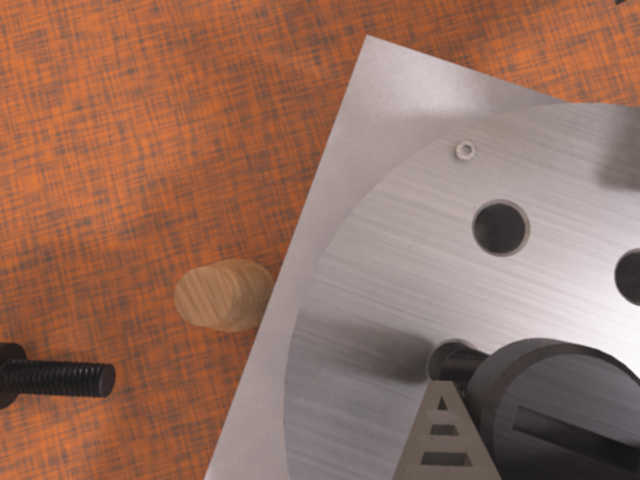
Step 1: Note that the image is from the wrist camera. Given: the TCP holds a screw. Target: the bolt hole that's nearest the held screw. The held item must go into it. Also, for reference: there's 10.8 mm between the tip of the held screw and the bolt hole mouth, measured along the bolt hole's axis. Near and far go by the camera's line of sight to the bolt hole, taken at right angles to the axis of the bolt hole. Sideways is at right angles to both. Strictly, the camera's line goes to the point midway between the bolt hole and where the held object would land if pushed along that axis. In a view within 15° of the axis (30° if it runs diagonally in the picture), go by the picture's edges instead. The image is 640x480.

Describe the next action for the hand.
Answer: It's lined up and straight, so guide it straight in.
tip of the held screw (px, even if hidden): [466, 374]
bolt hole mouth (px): [455, 369]
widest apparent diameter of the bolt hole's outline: 55 px
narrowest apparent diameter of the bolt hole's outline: 52 px
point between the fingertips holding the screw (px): [527, 406]
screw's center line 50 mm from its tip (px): [548, 422]
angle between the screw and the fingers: 30°
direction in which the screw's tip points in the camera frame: [0.01, 0.11, 0.99]
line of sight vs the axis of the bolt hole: 18°
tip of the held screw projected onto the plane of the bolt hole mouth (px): [455, 368]
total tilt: 0°
